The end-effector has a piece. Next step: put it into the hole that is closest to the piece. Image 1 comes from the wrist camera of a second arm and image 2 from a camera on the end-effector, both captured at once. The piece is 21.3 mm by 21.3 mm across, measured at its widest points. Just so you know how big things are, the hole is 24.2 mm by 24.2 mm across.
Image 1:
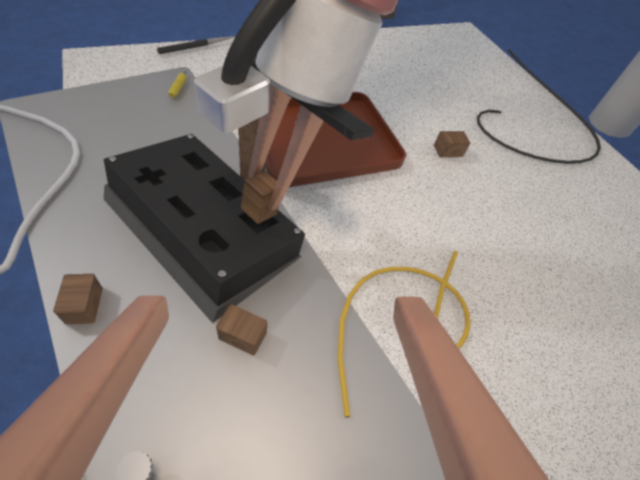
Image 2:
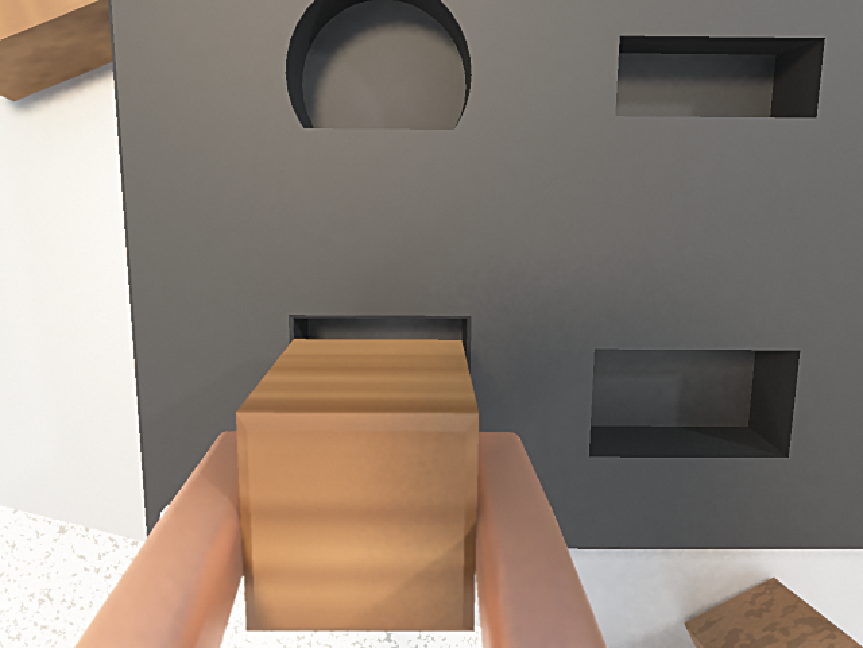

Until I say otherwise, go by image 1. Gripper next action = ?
It's lined up and straight, so guide it straight in.
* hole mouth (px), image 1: [258, 218]
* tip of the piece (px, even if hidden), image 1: [259, 212]
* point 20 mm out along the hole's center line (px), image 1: [261, 201]
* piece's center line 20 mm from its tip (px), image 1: [262, 193]
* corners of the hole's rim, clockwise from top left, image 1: [238, 215], [260, 205], [278, 221], [256, 233]
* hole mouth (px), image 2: [380, 403]
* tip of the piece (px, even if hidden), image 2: [378, 416]
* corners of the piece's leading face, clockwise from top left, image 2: [304, 346], [451, 347], [449, 484], [308, 484]
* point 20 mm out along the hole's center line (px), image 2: [370, 455]
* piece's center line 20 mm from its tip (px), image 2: [367, 477]
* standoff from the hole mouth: 7.9 mm
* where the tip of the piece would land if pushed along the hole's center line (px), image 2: [382, 398]
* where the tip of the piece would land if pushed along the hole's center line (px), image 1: [257, 218]
